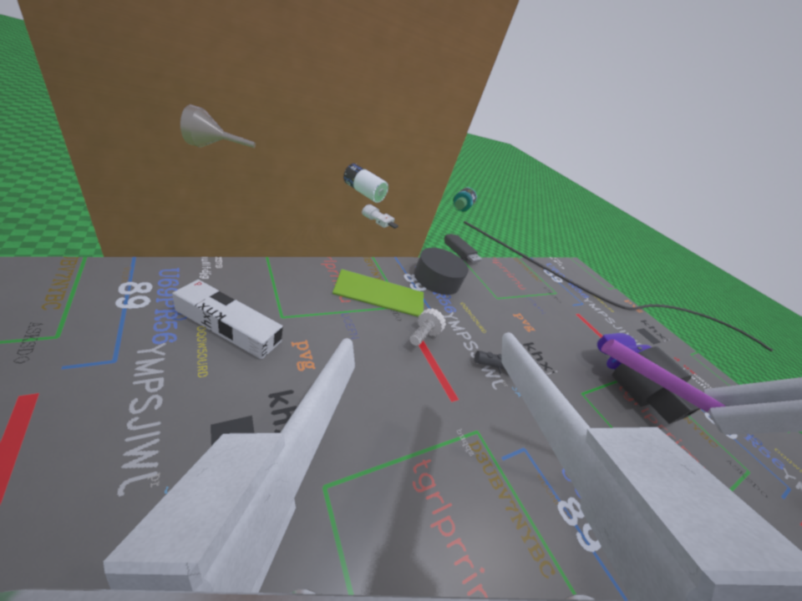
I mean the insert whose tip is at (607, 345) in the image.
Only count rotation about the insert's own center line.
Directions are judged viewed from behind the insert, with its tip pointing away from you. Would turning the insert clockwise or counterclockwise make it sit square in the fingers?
Counterclockwise

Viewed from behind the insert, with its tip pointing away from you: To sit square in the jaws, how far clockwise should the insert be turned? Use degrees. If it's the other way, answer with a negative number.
-20

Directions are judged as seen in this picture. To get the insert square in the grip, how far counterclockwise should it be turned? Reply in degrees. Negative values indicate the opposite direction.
-20

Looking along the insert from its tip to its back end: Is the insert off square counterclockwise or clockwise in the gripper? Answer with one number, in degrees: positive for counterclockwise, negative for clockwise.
20
